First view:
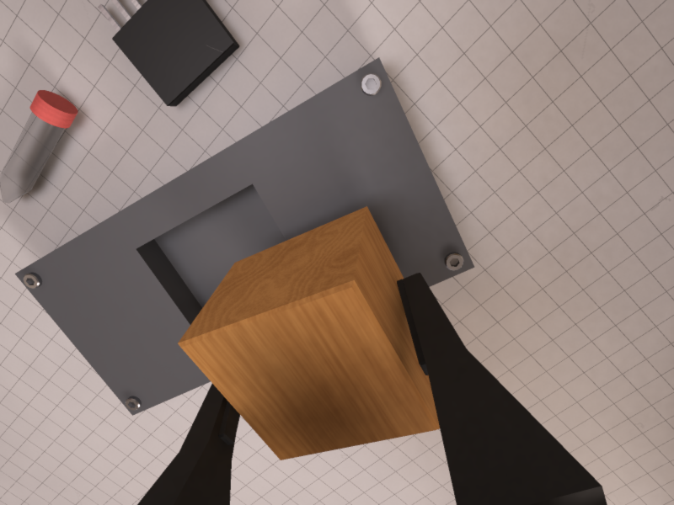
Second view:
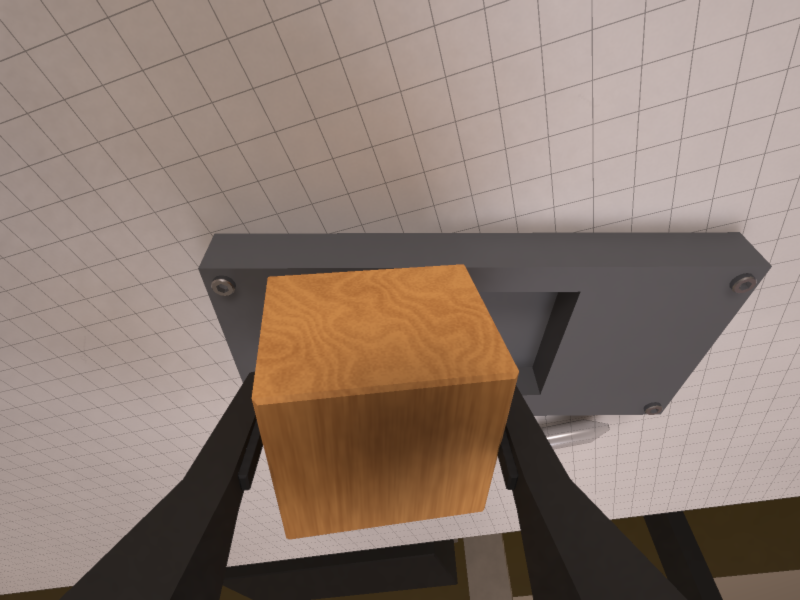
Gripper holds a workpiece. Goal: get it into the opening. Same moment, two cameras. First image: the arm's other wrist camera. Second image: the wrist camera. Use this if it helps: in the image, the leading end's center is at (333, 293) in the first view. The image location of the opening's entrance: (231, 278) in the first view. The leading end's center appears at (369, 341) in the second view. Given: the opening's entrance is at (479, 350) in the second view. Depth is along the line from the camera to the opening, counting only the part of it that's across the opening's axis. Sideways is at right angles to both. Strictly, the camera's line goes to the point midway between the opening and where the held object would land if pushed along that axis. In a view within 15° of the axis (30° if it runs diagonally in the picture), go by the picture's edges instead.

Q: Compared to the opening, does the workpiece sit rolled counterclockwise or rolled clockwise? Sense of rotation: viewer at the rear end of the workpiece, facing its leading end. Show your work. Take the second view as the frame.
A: Across its leading end, its midline runs from (284, 349) to (450, 334)
Matched to the opening, that would run from (284, 351) to (451, 333)
So it's rolled about 2° clockwise
Answer: Clockwise
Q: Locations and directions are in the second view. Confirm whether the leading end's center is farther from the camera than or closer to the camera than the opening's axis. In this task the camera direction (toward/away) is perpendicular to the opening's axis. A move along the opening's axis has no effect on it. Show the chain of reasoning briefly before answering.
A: The second view: leading end at (369, 341), opening at (479, 350)
The first view: leading end at (333, 293), opening at (231, 278)
Let g be the gap along the axis, d the offset away from the second view's camera, and s the offset to the right in the second view
s ≈ -32.0 mm
In the second view it looks -7.0 mm out along the axis: 0.78 g + 0.62 d + 0.09 s = -7.0
In the first view it looks 28.5 mm across the axis (right is positive): -0.97 d - 0.25 s = 28.5
Solving: g = 11.5 mm, d = -21.1 mm
Answer: Closer
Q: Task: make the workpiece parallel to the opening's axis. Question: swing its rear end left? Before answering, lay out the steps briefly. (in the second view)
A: Leading end at (369, 341)
30 mm back along its center line: (384, 430)
If it were straight, that would be at (365, 442)
The difference has a component of 20.3 px right
At about 4.42 px/mm, that's 20.3 / 4.42 = 4.6 mm
Its rear end leans asin(4.6 / 30) = 9° that way, so its leading end points left
Answer: Yes
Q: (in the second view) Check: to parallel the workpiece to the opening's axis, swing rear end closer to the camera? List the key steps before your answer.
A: If it were straight, the workpiece would be seen about 49° from end-on
It's seen about 42° from end-on
Its rear end leans 49 - 42 = 7° closer to the camera, so its leading end points farther from the camera
Answer: No
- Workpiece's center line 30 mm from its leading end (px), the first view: (316, 360)
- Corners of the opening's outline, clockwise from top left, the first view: (135, 249), (252, 183), (325, 307), (213, 357)
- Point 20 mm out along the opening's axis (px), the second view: (488, 403)
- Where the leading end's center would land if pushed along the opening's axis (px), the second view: (371, 312)
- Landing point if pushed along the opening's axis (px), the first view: (335, 280)
